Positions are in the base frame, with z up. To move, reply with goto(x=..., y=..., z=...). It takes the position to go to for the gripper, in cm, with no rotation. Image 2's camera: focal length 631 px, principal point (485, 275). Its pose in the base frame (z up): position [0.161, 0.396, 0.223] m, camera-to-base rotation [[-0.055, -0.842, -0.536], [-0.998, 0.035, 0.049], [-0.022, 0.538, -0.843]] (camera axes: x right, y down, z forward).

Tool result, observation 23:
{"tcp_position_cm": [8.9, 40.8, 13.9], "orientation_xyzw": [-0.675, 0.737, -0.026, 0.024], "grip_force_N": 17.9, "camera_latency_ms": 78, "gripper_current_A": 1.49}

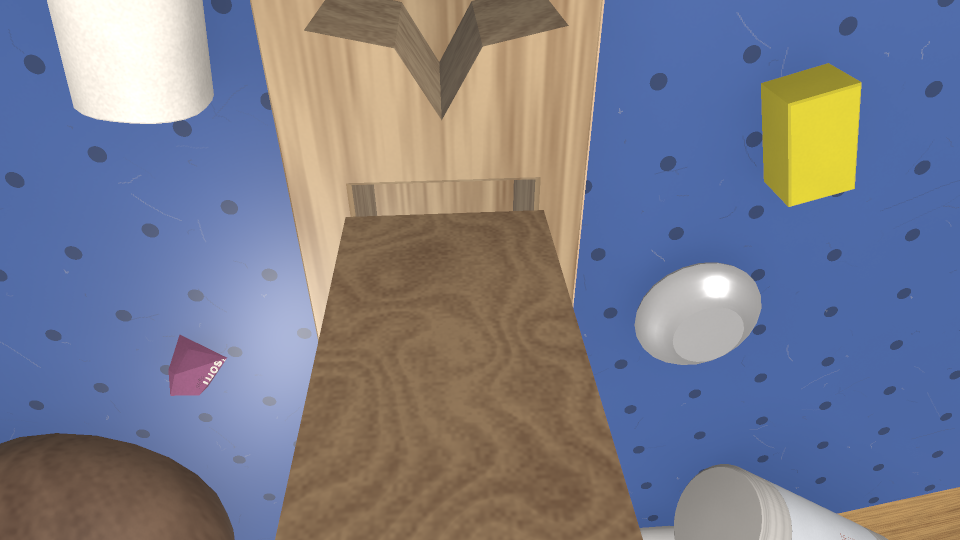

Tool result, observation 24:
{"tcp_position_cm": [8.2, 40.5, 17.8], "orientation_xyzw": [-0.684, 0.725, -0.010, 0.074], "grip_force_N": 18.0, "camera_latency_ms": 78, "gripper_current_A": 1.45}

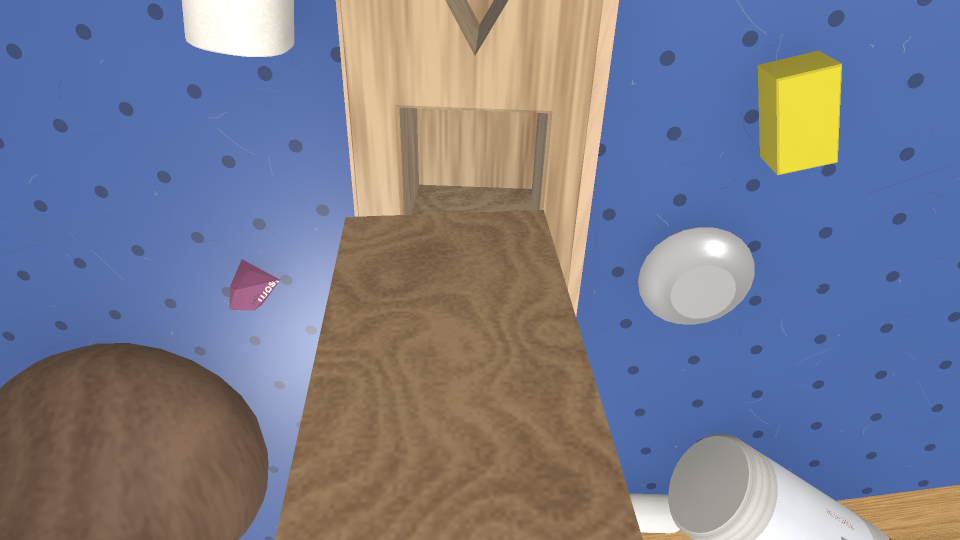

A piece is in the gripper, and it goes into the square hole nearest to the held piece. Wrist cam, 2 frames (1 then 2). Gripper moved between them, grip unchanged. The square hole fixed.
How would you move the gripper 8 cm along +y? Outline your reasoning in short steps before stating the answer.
Now at [8.2, 40.5, 17.8]
Move by [0.0, 8.0, 0.0]
x: 8.2 + 0.0 = 8.2
y: 40.5 + 8.0 = 48.5
z: 17.8 + 0.0 = 17.8
Answer: goto(x=8.2, y=48.5, z=17.8)
